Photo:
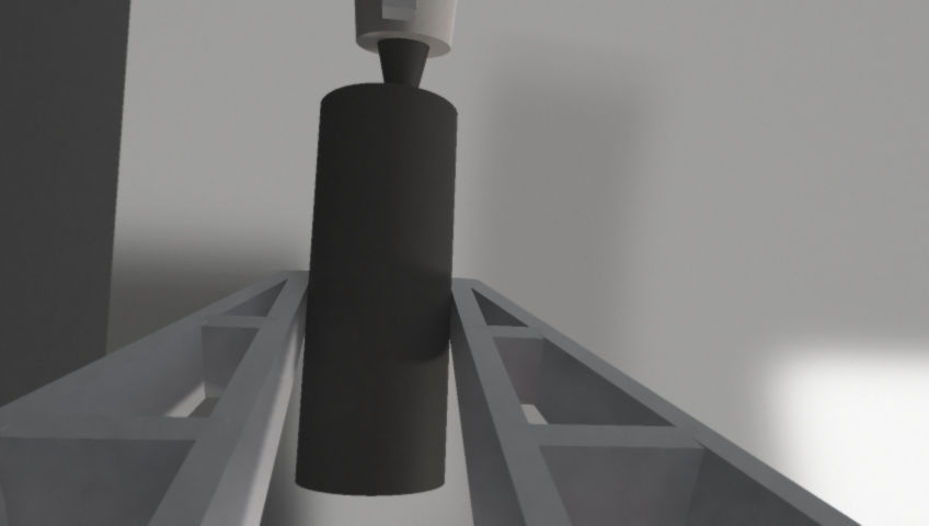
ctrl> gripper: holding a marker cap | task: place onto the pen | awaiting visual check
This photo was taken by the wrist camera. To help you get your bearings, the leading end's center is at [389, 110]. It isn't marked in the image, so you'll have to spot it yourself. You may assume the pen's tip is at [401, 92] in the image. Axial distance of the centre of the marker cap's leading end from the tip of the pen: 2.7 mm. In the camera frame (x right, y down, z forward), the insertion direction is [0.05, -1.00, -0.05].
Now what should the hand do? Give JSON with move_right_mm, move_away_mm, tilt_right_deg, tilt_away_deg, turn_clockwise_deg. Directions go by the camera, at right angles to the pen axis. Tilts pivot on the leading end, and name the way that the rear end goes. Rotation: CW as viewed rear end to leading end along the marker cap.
{"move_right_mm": 1.6, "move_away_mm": -0.5, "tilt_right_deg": 0, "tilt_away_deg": 11, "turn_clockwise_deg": 0}
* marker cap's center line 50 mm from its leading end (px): [372, 447]
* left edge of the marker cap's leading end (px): [320, 105]
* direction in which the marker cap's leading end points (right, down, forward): [0.03, -0.99, 0.14]
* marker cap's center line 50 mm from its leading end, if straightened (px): [374, 432]
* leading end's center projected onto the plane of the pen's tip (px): [390, 92]
